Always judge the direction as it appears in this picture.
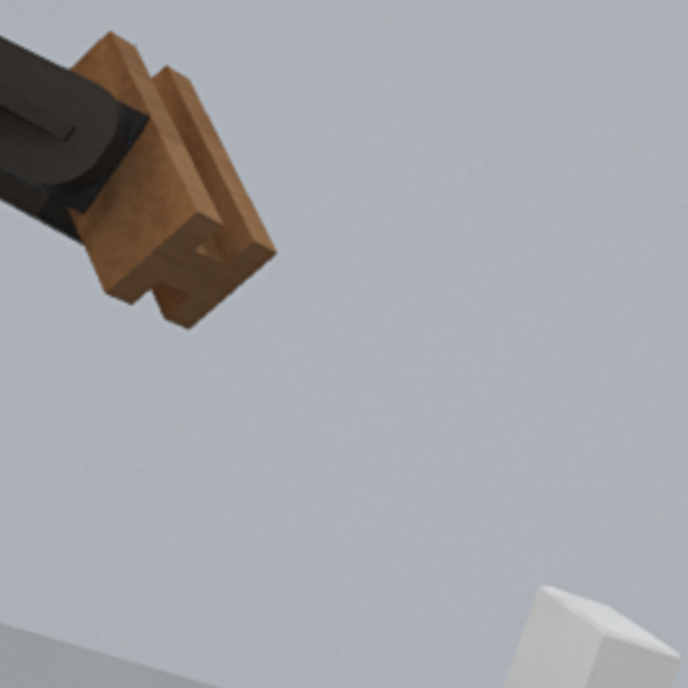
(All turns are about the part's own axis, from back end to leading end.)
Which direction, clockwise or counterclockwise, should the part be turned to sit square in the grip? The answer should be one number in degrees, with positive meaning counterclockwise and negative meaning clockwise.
-13

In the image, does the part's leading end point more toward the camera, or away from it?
Toward

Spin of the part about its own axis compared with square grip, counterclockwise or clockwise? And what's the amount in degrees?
Counterclockwise, 13 degrees
